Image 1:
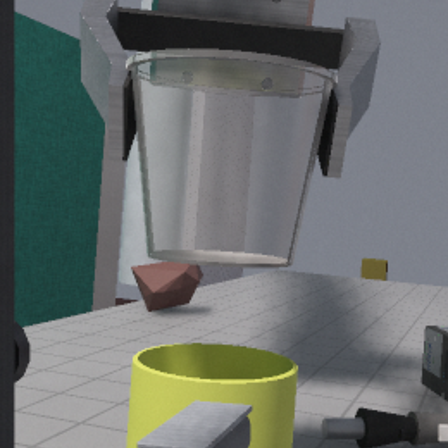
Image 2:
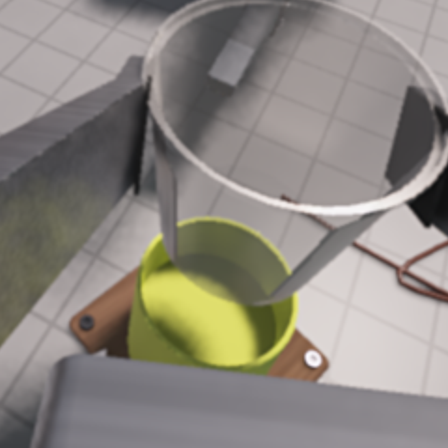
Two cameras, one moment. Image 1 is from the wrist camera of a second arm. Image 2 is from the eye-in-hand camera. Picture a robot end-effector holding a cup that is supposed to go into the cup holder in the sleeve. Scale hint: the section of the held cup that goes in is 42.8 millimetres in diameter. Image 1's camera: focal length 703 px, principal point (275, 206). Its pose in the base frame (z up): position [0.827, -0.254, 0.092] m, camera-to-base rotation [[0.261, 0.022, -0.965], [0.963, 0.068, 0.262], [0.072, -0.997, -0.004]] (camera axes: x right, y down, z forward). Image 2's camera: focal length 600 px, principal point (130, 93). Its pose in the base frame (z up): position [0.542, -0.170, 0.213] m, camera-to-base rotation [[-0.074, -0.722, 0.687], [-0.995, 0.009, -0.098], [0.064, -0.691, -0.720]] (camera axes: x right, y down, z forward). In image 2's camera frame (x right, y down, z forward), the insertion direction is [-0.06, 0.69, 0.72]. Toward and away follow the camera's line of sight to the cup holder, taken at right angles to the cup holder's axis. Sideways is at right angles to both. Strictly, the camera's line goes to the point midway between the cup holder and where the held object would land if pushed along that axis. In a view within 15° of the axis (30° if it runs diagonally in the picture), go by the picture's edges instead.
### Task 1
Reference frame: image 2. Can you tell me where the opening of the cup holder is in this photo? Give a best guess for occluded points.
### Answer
(217, 286)

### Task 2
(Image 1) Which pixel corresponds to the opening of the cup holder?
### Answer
(216, 360)

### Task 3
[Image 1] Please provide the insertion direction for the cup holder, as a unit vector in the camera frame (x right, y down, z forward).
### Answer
[-0.07, 1.00, 0.00]

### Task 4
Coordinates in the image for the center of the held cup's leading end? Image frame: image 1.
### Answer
(220, 259)

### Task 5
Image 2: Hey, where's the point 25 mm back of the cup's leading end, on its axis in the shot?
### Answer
(260, 172)

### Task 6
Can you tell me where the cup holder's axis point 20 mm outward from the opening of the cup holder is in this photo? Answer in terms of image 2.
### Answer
(229, 253)

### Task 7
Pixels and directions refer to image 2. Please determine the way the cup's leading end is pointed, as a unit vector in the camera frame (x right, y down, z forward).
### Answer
[-0.07, 0.69, 0.72]

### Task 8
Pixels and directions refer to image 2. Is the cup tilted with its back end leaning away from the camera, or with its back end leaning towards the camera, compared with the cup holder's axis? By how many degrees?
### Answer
0°

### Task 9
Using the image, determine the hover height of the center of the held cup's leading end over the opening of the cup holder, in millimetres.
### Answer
30.1

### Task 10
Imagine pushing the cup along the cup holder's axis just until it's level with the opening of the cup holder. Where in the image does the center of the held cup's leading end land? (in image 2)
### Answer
(220, 280)

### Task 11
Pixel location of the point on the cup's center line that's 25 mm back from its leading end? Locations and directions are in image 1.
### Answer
(226, 174)

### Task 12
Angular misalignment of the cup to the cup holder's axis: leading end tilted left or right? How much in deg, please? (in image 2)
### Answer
0°

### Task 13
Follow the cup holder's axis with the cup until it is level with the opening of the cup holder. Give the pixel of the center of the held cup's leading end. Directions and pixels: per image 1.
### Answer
(213, 361)

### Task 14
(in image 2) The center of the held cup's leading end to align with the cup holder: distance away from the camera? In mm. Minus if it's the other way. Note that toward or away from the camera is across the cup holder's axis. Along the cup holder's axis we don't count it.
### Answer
-2.1

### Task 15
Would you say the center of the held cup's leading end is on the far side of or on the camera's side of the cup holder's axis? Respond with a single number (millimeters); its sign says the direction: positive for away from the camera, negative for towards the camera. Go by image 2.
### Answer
2.1

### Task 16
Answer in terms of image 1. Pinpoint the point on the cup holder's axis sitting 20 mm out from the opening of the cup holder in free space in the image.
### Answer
(221, 293)

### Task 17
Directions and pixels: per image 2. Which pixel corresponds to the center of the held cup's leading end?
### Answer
(239, 228)

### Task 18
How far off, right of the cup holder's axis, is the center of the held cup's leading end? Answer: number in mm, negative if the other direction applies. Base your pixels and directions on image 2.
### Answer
0.2

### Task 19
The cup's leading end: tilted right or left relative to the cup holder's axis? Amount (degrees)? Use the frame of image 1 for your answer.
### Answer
0°
